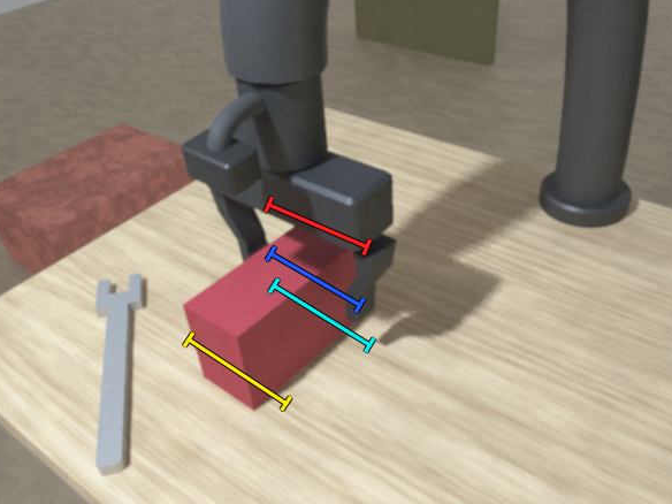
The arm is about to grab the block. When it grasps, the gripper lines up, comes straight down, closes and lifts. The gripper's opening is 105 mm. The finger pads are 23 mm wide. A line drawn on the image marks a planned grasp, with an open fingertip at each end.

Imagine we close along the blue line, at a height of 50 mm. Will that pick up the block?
Yes
